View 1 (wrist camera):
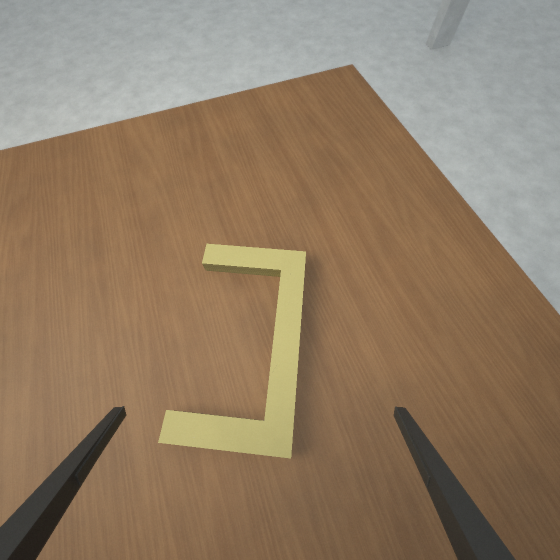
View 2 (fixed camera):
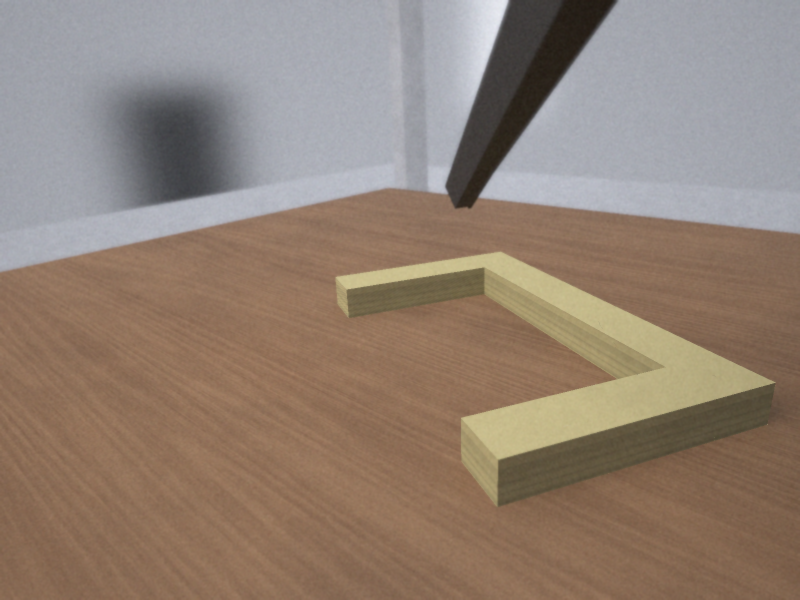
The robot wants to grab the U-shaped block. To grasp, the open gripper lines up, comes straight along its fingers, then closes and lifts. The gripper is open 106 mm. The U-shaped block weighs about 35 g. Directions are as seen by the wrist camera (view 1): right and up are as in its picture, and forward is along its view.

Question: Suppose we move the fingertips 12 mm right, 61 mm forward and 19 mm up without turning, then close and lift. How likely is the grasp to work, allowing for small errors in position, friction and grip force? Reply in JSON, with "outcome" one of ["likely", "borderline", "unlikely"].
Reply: {"outcome": "borderline"}
